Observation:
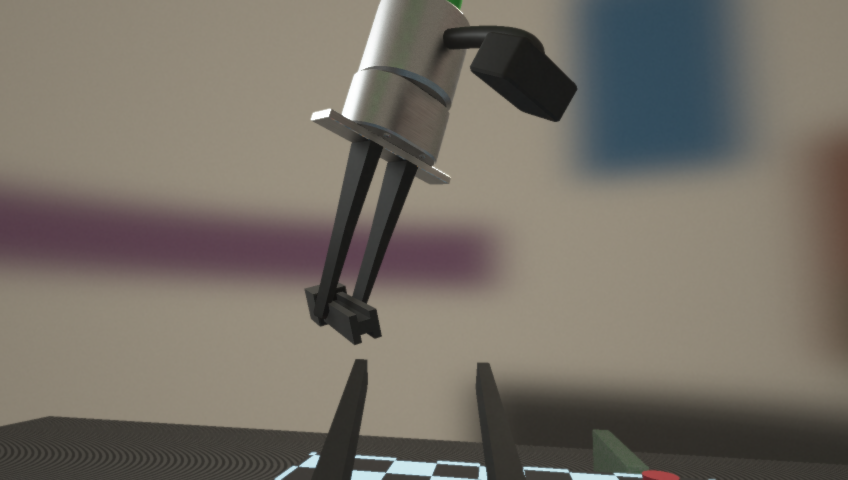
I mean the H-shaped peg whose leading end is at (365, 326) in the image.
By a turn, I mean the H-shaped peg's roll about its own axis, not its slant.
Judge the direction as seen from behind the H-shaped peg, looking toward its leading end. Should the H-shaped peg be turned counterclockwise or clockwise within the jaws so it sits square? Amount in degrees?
32 degrees counterclockwise
